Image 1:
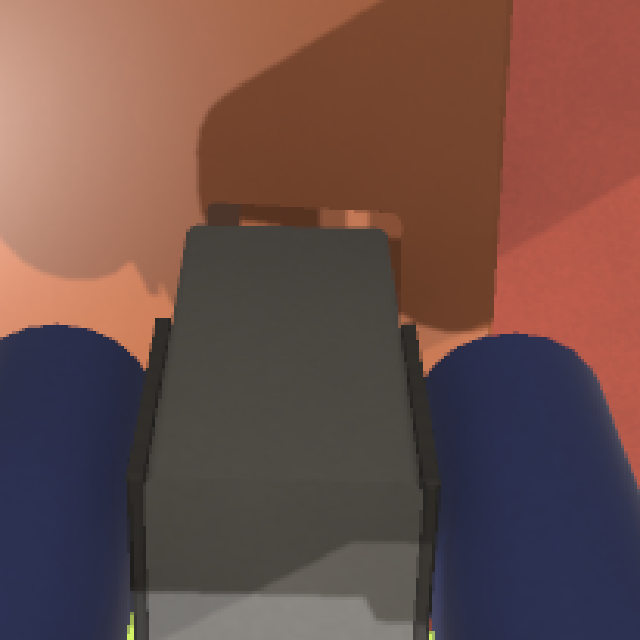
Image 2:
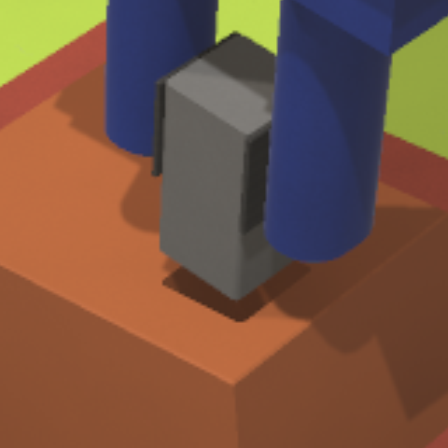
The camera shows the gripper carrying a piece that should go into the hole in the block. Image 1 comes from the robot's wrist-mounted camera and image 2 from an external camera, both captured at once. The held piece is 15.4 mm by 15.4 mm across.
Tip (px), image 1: (285, 313)
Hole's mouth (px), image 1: (303, 293)
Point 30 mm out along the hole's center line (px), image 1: (232, 537)
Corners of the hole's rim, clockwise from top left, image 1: (205, 201), (402, 213), (397, 382), (212, 367)
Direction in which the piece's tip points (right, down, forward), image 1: [0.03, -0.40, 0.91]
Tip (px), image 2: (233, 248)
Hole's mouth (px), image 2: (236, 275)
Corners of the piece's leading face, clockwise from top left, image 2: (156, 248), (230, 197), (309, 249), (236, 302)
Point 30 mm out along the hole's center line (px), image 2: (222, 102)
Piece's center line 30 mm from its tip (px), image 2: (243, 86)
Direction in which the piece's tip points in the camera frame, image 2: [-0.09, 0.74, 0.66]
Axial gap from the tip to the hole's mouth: 4.2 mm
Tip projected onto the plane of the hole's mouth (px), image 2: (234, 271)
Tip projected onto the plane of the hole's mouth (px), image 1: (293, 286)
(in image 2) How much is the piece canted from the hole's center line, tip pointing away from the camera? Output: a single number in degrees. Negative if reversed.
6
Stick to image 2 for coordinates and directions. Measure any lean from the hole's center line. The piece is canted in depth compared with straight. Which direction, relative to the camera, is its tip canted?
Away from the camera
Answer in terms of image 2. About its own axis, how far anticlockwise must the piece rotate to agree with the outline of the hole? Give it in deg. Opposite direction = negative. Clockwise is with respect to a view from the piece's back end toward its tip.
1
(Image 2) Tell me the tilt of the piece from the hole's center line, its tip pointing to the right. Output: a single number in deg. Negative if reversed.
-6
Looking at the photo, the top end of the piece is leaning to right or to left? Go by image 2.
right
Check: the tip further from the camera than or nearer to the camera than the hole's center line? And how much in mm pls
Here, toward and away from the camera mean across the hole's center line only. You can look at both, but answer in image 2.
Further, 0.9 mm
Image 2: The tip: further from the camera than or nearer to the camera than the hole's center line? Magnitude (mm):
Further, 0.9 mm
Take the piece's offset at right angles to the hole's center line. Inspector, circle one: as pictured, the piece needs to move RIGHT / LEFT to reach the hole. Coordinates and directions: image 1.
Right
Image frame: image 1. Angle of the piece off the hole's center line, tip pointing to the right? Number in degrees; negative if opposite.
-8
